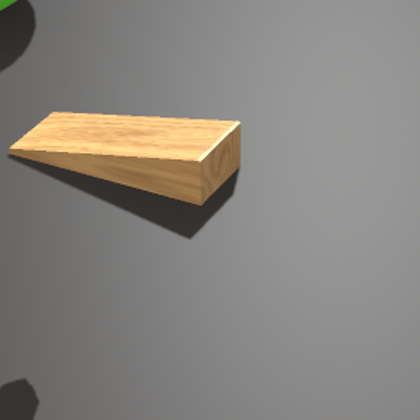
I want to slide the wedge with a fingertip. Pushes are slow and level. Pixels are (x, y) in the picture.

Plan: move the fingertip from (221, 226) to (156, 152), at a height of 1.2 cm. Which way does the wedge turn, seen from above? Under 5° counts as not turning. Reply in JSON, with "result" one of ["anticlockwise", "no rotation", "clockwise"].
{"result": "anticlockwise"}
